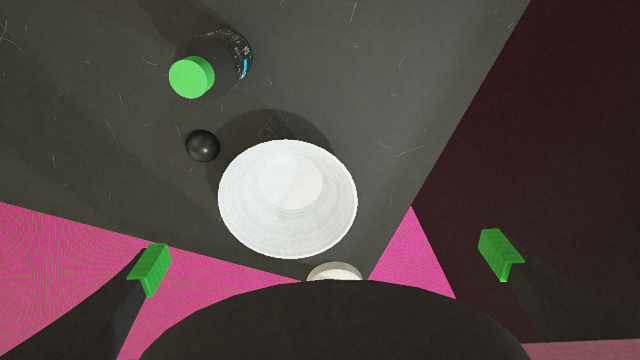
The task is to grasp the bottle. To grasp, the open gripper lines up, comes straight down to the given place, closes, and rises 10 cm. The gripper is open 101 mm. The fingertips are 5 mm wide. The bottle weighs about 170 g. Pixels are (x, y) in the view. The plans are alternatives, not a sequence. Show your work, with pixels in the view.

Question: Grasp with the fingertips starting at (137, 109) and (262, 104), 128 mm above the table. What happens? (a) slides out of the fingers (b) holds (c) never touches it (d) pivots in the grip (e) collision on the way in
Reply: Way in: clear.
Between the pads: nothing. They close 7 mm to the side of it.
Answer: c

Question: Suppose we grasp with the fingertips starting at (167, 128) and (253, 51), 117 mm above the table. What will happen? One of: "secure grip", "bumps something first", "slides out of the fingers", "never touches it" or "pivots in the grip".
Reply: Way in: clear.
The fingers overlap it by 21 mm from their tips.
They meet a corner or a slope.
That's too steep for friction to hold.
Answer: slides out of the fingers
